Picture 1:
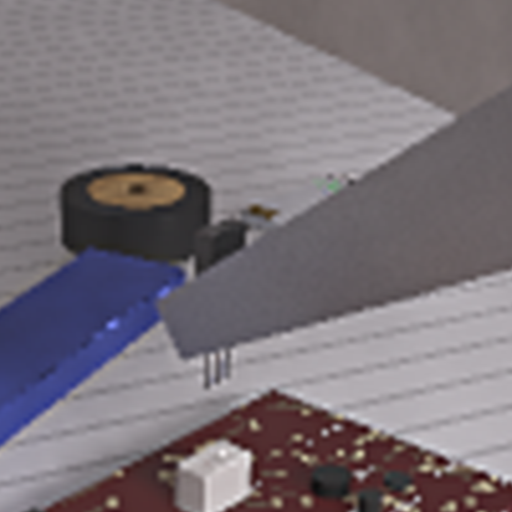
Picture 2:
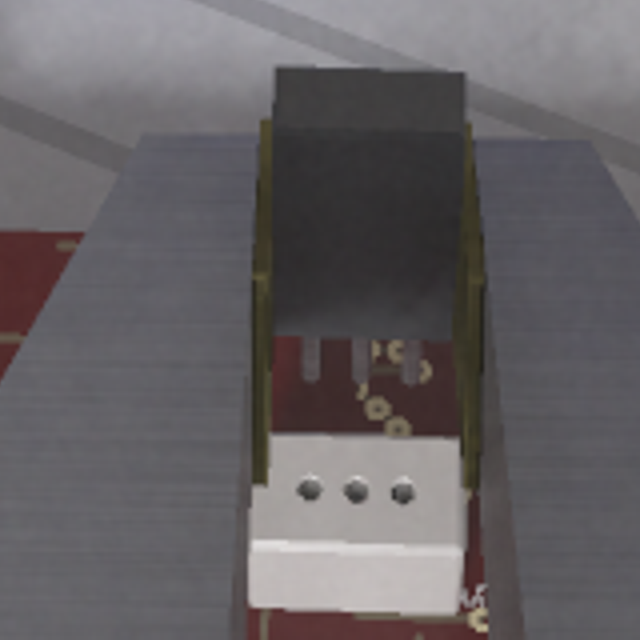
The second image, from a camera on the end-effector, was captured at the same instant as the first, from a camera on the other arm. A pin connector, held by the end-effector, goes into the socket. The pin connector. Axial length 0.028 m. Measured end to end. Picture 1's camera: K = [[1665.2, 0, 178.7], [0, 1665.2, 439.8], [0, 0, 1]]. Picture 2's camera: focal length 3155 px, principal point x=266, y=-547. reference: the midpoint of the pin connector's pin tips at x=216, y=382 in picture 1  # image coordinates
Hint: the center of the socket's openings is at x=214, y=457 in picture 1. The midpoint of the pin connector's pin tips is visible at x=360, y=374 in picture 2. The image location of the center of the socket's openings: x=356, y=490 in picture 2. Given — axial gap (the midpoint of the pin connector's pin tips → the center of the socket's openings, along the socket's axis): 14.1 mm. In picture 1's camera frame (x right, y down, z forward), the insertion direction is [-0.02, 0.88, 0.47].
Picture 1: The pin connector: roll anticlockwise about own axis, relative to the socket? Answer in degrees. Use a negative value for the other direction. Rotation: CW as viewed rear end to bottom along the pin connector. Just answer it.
0.0
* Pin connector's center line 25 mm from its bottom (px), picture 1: x=220, y=241
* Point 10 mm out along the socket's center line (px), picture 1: x=215, y=405
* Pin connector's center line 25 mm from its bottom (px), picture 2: x=368, y=128
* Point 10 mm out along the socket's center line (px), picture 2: x=359, y=409
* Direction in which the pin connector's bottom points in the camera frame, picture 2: [0.01, 0.66, 0.75]
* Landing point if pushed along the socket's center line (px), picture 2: x=357, y=490
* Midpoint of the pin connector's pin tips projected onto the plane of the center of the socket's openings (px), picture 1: x=214, y=457
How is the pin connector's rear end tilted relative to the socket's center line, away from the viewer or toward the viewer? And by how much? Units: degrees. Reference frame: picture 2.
0.0 degrees
